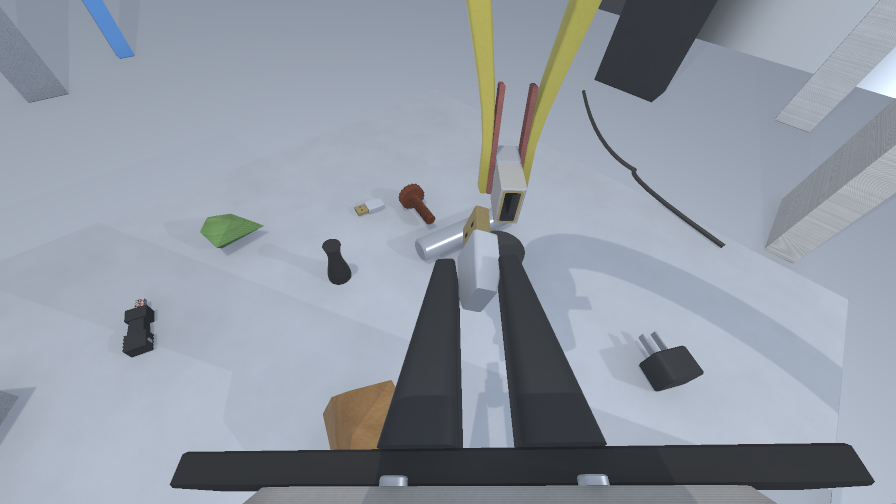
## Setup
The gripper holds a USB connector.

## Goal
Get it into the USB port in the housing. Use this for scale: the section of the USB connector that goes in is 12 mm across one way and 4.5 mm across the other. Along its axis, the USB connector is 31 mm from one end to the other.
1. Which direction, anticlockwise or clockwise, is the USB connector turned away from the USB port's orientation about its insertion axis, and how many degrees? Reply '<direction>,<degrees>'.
clockwise,16
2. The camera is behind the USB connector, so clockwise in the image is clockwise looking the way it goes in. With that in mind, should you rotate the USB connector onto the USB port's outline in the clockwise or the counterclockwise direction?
Rotate it in the counterclockwise direction.
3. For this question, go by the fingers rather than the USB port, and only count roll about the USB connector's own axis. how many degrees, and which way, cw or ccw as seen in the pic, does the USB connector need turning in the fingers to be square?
25° ccw
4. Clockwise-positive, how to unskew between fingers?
-25°
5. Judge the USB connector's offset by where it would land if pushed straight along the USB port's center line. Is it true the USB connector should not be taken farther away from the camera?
Yes
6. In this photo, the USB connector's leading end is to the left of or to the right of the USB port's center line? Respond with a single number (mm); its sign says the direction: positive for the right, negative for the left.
-11.5
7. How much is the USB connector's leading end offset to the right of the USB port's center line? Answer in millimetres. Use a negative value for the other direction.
-11.5
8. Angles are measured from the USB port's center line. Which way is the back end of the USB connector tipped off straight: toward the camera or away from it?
The back end is tipped toward the camera.
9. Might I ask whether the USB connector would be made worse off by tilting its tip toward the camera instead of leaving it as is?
No
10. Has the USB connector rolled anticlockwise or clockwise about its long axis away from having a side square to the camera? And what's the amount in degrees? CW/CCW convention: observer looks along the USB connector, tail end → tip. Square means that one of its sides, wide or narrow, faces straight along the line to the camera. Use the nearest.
Clockwise, 24°
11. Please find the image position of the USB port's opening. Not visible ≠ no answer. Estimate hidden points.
[509, 207]
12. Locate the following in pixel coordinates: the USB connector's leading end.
[475, 219]
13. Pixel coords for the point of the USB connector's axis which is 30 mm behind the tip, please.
[478, 296]
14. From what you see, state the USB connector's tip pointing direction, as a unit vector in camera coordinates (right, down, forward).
[0.02, -0.77, 0.64]
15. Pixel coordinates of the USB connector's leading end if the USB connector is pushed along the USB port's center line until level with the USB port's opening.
[475, 215]
